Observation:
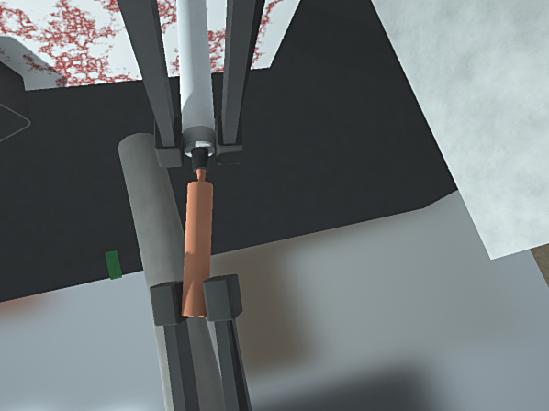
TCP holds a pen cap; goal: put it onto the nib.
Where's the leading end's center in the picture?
[200, 185]
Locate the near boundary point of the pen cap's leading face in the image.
[200, 180]
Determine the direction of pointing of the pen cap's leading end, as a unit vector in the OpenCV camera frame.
[0.03, -0.98, 0.21]
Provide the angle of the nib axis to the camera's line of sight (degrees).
66.9°
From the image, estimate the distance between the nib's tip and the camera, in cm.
16.1 cm
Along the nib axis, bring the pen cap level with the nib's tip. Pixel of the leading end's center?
[200, 181]
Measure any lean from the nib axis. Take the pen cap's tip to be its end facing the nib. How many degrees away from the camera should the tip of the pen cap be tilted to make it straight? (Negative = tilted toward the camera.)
2.4°
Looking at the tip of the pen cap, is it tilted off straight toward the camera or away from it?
Toward
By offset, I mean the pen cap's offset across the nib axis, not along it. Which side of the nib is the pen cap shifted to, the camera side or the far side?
The camera side, 3 mm.
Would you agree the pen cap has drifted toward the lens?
Yes
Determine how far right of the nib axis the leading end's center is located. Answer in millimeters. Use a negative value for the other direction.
-1
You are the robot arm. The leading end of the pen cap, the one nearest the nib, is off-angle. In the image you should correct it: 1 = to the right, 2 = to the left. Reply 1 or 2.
2
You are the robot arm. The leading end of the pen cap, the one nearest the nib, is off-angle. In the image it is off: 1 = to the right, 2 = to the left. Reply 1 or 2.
1
